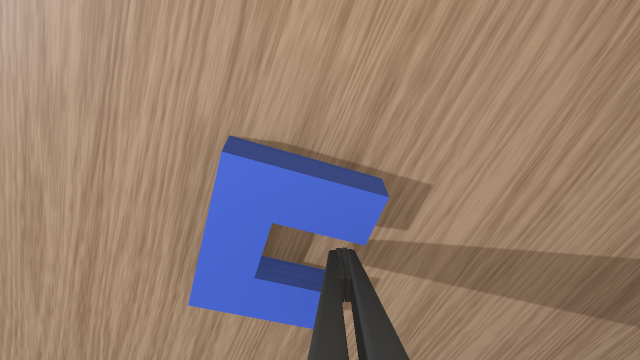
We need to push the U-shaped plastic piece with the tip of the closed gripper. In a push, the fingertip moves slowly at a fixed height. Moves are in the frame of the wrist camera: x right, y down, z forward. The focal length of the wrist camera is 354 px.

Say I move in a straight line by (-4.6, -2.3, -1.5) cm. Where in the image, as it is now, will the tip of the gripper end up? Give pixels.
(214, 203)

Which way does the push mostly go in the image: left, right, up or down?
left

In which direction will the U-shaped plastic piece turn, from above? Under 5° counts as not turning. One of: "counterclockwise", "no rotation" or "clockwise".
counterclockwise

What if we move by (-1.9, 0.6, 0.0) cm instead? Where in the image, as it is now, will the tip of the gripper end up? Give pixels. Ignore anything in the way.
(294, 275)
